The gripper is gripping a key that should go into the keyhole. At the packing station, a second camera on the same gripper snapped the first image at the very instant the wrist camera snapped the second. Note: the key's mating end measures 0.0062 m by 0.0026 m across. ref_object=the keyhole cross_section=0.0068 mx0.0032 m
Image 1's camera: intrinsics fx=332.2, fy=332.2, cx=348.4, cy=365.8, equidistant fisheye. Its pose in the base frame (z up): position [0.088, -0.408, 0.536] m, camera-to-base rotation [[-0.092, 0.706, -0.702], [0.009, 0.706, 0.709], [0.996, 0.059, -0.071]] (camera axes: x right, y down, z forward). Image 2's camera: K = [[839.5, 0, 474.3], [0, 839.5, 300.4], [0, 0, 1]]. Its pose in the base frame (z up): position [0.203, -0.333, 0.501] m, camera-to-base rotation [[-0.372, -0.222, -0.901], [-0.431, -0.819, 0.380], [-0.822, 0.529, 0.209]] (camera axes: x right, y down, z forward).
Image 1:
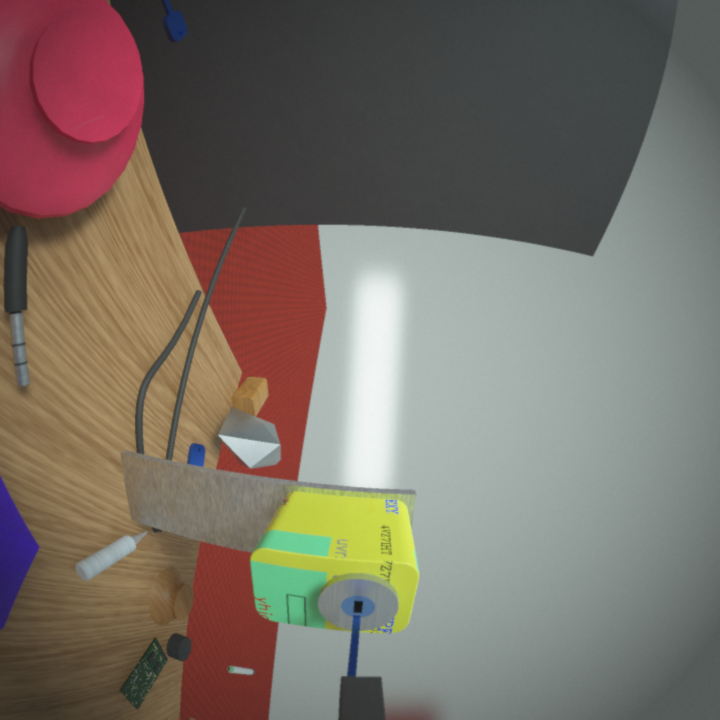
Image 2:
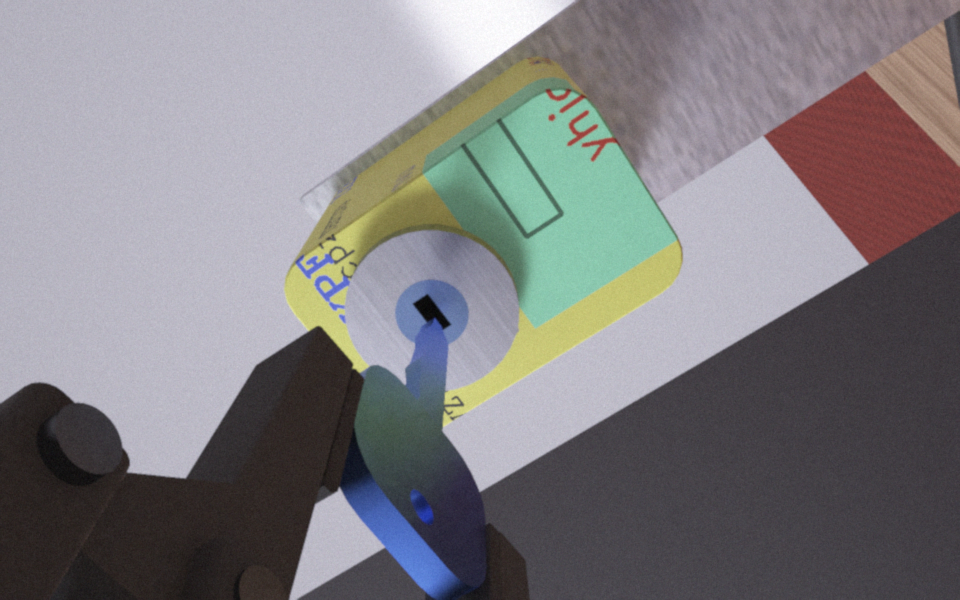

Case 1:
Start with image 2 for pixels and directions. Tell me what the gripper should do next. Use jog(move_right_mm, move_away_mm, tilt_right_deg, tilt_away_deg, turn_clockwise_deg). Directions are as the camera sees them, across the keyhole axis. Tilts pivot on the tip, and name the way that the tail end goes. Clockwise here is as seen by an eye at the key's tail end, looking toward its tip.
jog(-0.1, 0.1, 0, 0, 0)
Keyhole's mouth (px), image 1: x=358, y=607
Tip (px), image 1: x=356, y=617
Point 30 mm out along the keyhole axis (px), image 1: x=352, y=671
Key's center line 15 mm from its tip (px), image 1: x=353, y=648
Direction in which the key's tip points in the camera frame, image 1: [0.08, -0.08, 0.99]
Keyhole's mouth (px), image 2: x=432, y=314
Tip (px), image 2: x=431, y=326
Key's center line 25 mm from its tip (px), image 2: x=422, y=401
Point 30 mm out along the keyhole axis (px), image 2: x=421, y=401
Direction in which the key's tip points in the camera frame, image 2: [0.00, -0.36, 0.93]
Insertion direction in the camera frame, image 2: [0.00, -0.37, 0.93]
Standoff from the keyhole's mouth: 5.3 mm
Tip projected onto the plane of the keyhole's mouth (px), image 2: x=432, y=313
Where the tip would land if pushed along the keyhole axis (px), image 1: x=357, y=606
